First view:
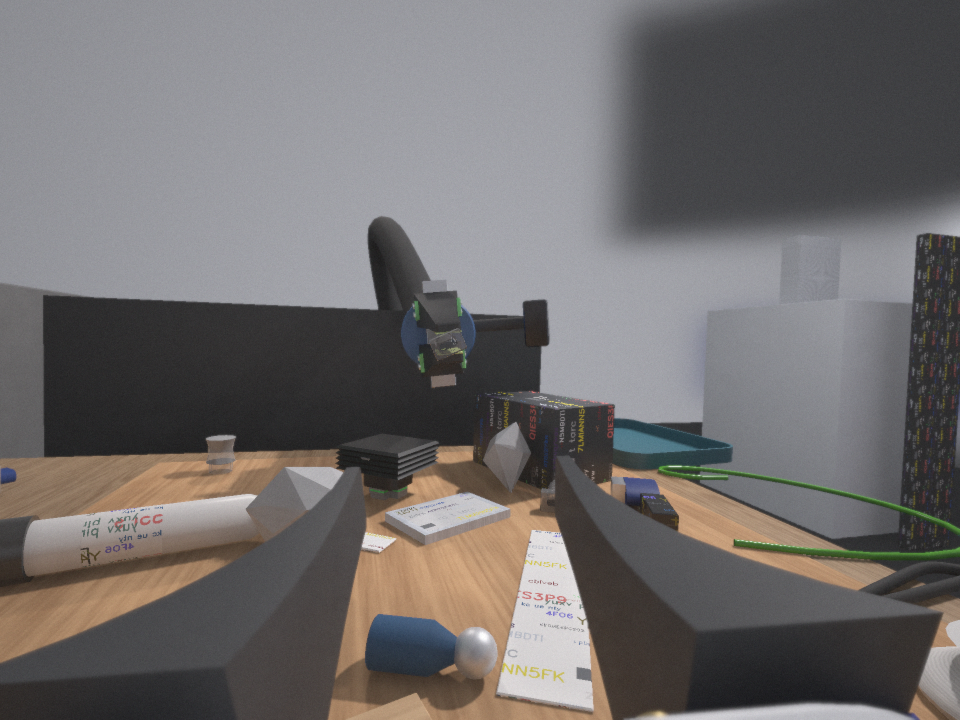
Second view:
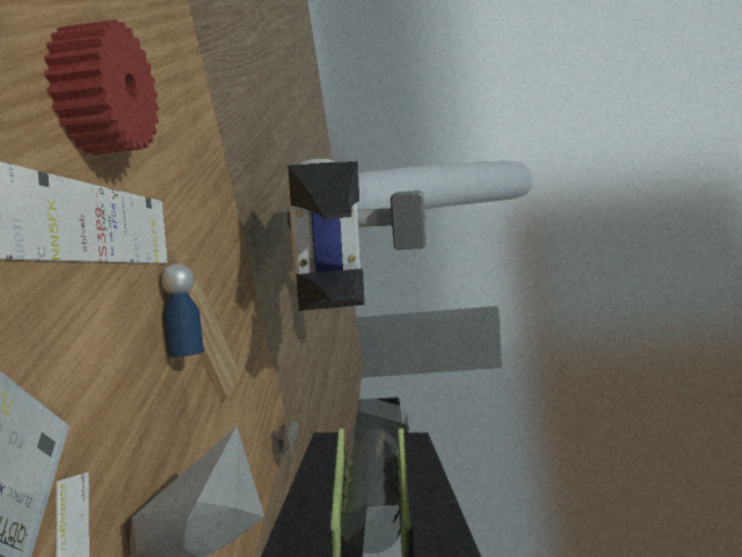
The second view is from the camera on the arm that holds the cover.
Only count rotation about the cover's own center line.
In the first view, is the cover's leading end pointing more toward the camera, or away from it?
toward

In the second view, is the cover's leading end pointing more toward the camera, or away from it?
away

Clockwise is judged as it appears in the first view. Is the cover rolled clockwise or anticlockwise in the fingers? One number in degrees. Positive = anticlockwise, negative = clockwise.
18

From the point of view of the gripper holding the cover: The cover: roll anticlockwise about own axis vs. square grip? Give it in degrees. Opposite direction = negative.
-18

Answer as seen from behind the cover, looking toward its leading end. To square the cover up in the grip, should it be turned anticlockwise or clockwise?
anticlockwise
